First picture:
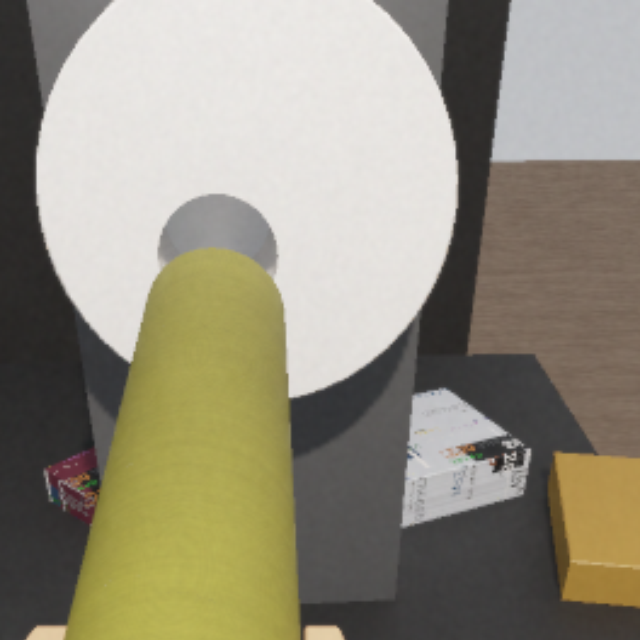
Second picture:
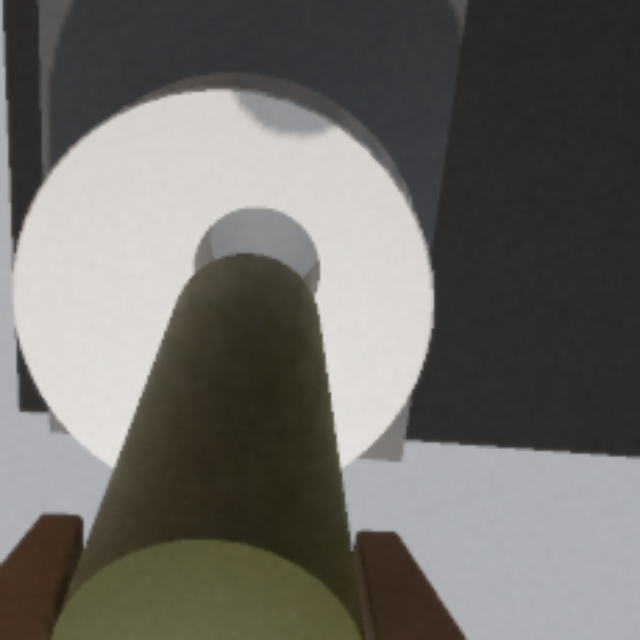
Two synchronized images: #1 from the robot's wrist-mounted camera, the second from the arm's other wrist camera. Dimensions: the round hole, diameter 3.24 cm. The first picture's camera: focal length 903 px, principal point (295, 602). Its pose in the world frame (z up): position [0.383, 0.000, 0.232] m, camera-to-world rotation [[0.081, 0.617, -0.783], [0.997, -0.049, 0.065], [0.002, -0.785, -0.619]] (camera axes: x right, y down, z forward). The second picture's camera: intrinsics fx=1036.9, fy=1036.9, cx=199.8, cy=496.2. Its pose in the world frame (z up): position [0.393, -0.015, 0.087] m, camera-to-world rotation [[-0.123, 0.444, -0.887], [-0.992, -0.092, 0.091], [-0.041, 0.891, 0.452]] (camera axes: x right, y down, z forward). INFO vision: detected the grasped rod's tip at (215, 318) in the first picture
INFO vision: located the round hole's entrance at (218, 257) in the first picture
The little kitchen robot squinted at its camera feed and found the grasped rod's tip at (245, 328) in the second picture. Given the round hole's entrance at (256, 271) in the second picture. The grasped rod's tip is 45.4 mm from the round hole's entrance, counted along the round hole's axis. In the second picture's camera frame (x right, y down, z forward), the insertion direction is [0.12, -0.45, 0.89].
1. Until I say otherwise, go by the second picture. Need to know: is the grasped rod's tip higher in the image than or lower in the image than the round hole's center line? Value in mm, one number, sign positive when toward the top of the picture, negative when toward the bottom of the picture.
-1
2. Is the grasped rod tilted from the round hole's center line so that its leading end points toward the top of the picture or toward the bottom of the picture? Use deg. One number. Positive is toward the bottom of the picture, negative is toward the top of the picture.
2.2
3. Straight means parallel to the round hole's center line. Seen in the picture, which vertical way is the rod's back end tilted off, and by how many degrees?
Up, 2.2°
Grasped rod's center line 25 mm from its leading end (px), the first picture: (211, 367)
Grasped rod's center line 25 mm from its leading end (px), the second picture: (242, 362)
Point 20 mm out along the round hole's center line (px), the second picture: (250, 293)
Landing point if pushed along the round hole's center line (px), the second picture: (259, 274)
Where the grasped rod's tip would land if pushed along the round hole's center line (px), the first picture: (214, 255)
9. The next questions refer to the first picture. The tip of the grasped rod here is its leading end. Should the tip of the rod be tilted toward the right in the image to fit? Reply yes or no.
no
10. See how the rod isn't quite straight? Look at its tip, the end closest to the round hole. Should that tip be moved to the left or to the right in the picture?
Left
